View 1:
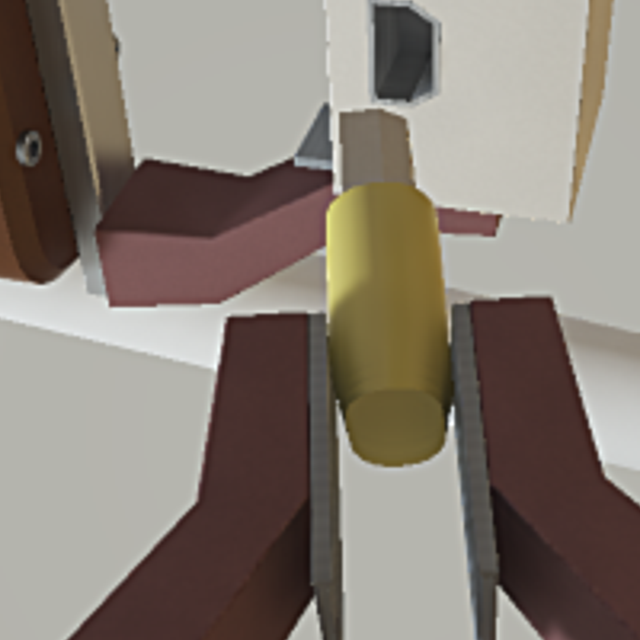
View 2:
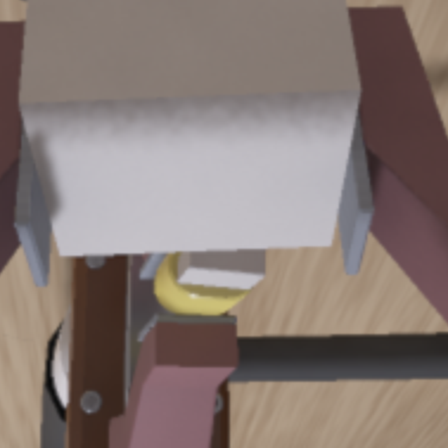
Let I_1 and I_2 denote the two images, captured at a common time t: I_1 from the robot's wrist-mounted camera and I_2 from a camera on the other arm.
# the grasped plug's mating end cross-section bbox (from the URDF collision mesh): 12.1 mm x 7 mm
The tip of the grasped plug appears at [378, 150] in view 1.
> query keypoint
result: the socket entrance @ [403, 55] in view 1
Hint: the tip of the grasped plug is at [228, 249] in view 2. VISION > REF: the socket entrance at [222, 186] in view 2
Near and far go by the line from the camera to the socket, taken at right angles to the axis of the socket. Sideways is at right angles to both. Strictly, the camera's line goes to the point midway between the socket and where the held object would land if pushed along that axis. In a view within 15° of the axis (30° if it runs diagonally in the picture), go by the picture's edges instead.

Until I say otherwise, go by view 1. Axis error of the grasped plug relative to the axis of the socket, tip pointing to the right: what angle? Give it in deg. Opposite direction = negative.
-19

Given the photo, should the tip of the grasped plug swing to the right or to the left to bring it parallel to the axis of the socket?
right

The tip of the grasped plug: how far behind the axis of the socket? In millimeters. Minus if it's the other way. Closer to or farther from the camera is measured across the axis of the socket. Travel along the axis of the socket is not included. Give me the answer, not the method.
-2.1

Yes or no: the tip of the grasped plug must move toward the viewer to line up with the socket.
no

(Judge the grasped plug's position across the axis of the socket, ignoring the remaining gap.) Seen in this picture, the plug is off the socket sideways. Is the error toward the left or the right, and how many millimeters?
Toward the right, 2.1 mm

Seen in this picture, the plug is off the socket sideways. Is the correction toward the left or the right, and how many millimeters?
Toward the left, 2.1 mm

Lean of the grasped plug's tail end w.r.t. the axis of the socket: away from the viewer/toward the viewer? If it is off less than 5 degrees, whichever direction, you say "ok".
ok

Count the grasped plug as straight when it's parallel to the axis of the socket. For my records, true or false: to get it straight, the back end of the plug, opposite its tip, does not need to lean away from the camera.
True

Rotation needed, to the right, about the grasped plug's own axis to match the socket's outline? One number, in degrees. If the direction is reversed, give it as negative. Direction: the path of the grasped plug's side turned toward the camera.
5

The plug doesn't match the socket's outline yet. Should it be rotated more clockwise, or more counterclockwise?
It should be rotated more clockwise.
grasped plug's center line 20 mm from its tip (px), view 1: [387, 286]
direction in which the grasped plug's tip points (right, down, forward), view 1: [-0.04, -0.80, 0.60]
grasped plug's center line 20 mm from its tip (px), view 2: [206, 273]
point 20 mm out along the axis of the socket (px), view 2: [221, 255]
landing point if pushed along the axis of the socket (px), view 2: [229, 169]
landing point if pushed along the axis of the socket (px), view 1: [425, 48]

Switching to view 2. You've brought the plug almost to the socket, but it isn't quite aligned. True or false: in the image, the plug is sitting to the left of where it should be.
False

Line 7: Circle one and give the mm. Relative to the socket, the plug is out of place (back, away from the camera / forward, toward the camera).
Back, away from the camera, 2.8 mm

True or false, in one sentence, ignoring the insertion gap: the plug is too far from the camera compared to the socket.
True, it is too far from the camera.
